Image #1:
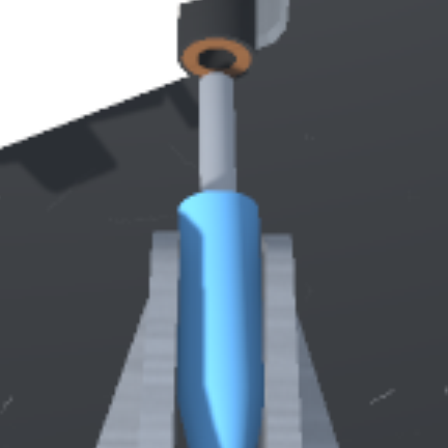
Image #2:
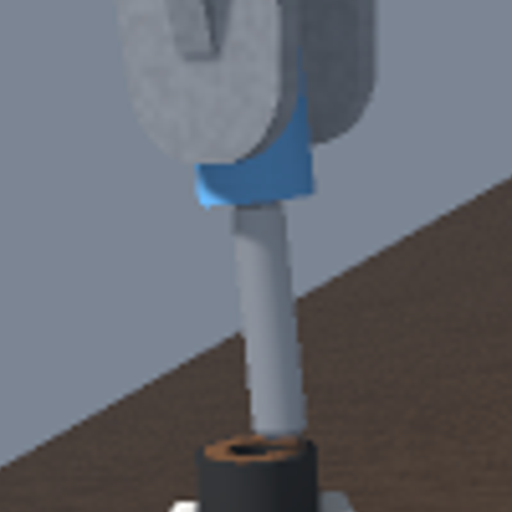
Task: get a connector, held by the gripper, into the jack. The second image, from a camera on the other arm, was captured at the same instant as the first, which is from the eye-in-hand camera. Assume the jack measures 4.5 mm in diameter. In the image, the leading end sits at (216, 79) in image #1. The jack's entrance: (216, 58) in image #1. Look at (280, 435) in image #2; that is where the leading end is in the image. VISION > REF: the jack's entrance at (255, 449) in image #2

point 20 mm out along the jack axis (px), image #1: (213, 212)
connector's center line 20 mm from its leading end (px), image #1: (218, 227)
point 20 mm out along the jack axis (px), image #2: (236, 189)
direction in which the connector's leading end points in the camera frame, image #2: [0.10, 0.99, 0.05]
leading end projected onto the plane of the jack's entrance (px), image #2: (281, 451)
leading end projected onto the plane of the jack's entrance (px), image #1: (216, 70)

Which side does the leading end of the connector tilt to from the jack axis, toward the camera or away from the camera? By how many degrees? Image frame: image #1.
away, 3°

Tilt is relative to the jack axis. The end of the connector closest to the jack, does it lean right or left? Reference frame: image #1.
It leans left.

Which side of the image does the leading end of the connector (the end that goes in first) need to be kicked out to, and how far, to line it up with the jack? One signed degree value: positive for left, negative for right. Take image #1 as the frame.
-2°

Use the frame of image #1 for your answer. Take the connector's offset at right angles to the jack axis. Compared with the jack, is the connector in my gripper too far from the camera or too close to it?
It's too far from the camera.

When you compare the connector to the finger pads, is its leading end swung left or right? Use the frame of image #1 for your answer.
left
